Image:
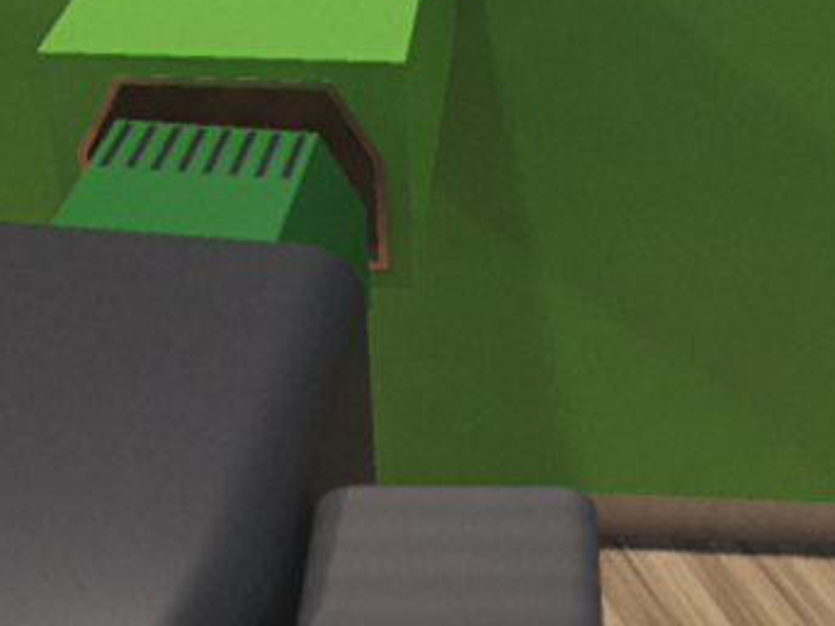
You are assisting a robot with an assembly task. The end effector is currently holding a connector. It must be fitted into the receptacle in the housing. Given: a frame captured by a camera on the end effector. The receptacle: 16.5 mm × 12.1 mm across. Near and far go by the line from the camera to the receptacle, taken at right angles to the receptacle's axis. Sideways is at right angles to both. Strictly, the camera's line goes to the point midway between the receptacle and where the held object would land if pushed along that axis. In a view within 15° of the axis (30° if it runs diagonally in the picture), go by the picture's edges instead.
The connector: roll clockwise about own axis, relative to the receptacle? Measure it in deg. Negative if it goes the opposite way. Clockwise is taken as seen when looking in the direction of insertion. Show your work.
Across its tip, its midline runs from (88, 199) to (367, 220)
Matched to the receptacle, that would run from (88, 199) to (367, 220)
So it's rolled about 0°
=> 0
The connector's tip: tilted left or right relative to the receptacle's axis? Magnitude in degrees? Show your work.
Tip at (226, 210)
20 mm back along its center line: (75, 541)
If it were straight, that would be at (102, 546)
The difference has a component of 26.6 px left
At about 24.11 px/mm, that's 26.6 / 24.11 = 1.1 mm
Its back end leans asin(1.1 / 20) = 3° that way, so its tip points right
=> right, 3°
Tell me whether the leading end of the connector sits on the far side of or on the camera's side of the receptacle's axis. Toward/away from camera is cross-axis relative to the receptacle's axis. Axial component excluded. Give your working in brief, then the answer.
Tip at (226, 210), receptacle at (231, 174)
Gap along the axis ≈ 1.6 mm
Pushed straight in, it lands at (233, 190)
Its miss has a component of 14.9 px away from the camera
Scale that way ≈ 13.78 px/mm
Offset = 14.9 / 13.78 = 1.1 mm
=> far side
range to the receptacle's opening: 7.8 cm
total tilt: 3°
